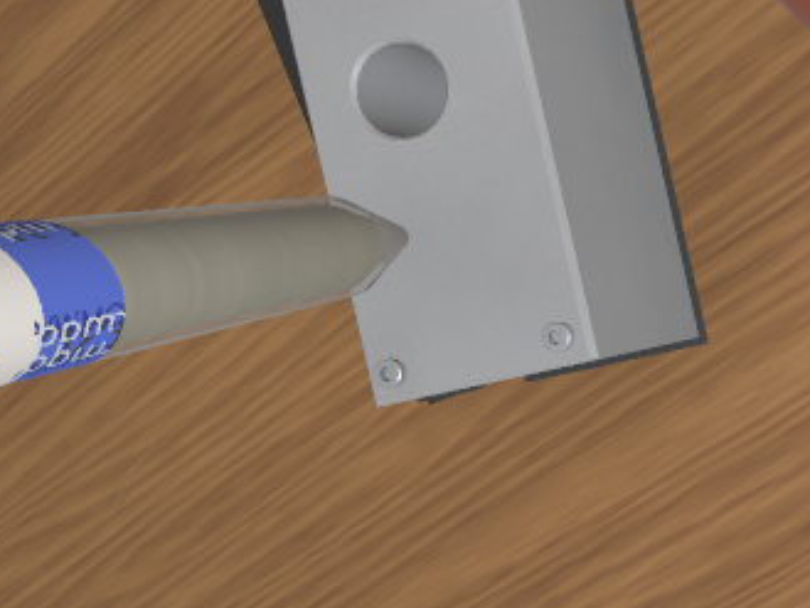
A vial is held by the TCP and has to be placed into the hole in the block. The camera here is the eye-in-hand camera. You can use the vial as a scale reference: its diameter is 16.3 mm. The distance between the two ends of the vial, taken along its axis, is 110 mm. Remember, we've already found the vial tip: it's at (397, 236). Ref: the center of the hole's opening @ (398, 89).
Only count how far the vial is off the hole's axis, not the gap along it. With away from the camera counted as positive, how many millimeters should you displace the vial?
6 mm
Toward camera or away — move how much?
6 mm away from the camera.
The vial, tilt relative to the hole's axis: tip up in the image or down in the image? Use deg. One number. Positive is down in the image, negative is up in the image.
-9
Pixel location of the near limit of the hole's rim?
(443, 97)
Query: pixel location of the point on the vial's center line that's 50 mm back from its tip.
(98, 286)
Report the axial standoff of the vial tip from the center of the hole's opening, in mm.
3 mm
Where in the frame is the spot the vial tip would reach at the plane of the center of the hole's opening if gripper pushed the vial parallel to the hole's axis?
(410, 237)
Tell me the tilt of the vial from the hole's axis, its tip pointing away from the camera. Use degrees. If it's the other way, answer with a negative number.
4
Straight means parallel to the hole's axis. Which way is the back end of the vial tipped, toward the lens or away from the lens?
Toward the lens
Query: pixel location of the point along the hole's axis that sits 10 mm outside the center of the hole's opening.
(354, 75)
